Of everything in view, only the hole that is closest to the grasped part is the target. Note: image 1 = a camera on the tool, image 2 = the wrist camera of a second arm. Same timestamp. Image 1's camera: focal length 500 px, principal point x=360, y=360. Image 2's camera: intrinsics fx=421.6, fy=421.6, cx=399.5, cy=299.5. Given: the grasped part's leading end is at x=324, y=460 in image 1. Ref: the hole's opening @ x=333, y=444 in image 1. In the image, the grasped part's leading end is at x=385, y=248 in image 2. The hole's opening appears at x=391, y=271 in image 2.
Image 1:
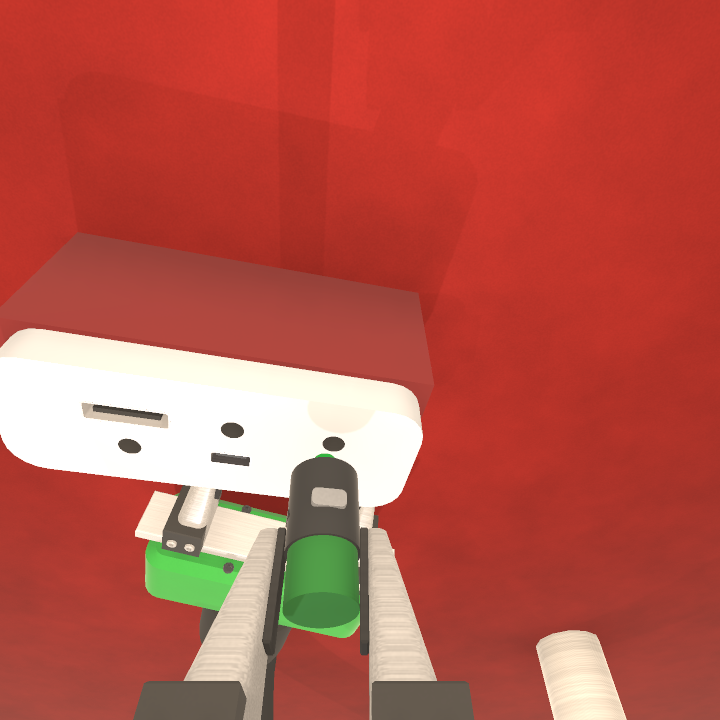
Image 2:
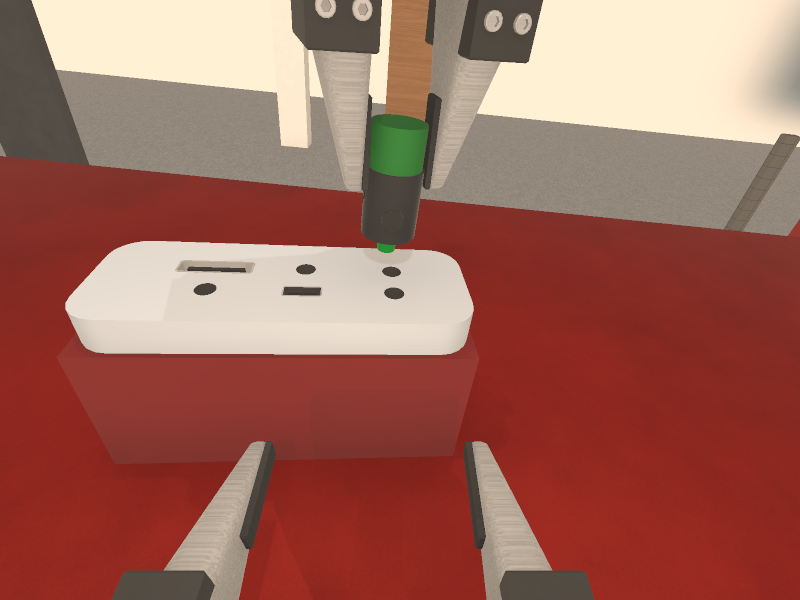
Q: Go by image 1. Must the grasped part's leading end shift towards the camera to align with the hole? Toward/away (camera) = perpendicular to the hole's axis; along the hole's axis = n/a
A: no
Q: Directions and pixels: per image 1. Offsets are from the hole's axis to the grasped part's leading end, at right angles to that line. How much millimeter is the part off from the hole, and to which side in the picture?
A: 2 mm to the left
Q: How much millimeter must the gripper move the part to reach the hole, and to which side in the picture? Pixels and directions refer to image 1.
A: 2 mm to the right
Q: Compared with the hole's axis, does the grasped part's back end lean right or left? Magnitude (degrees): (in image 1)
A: right, 2°
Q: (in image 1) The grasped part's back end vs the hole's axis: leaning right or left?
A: right
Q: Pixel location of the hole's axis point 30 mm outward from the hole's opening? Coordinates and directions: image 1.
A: x=328, y=530
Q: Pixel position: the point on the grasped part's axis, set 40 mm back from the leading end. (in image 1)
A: x=321, y=594
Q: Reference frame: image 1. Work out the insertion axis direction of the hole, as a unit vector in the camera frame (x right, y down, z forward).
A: [0.00, -0.63, 0.78]
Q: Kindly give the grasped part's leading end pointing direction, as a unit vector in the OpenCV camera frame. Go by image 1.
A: [-0.04, -0.62, 0.78]
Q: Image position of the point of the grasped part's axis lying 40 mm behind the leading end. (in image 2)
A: x=398, y=134
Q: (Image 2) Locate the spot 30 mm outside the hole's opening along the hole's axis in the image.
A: x=398, y=194
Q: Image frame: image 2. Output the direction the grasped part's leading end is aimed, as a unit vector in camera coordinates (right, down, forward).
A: [-0.12, 0.81, 0.58]
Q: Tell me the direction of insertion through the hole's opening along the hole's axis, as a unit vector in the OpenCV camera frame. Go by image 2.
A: [-0.09, 0.80, 0.59]
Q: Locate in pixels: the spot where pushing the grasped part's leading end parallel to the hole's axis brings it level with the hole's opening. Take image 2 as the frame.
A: x=384, y=268
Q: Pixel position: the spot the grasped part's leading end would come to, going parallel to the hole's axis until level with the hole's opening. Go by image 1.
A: x=326, y=438
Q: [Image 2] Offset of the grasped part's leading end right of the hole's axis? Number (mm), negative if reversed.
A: -3
